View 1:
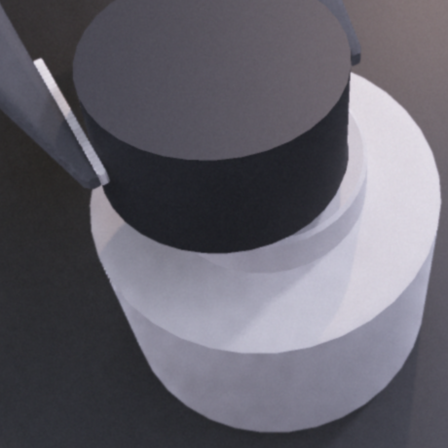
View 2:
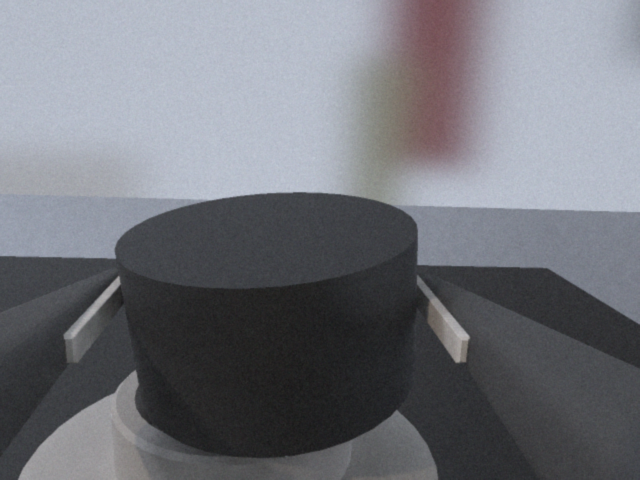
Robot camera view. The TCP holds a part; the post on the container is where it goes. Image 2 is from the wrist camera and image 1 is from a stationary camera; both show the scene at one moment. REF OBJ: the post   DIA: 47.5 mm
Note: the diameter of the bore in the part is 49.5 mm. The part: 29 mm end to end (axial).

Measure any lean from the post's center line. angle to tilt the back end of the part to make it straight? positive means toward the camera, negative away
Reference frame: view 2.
-5°

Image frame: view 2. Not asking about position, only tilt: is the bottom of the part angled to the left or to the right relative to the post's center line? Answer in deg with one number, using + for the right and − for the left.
5

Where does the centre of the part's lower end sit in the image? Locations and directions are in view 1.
[224, 154]

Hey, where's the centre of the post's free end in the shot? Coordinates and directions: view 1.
[261, 152]

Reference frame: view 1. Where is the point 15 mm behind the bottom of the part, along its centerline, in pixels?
[219, 106]

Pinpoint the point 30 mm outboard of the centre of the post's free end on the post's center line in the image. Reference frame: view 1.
[250, 66]

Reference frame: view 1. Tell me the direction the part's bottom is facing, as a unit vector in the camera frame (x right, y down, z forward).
[-0.04, 0.62, 0.78]

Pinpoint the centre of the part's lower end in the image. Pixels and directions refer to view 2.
[279, 365]

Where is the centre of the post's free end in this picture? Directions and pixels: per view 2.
[236, 386]

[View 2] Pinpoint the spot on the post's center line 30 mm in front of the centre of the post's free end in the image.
[236, 241]

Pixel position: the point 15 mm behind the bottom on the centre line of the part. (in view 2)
[274, 296]

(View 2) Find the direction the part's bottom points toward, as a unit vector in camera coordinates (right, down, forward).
[0.04, 0.94, 0.33]

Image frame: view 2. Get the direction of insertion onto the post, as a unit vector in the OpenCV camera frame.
[-0.04, 0.97, 0.24]

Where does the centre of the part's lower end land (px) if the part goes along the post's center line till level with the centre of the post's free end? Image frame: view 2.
[279, 388]

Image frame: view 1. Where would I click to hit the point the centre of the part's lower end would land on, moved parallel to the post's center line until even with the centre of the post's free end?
[226, 167]
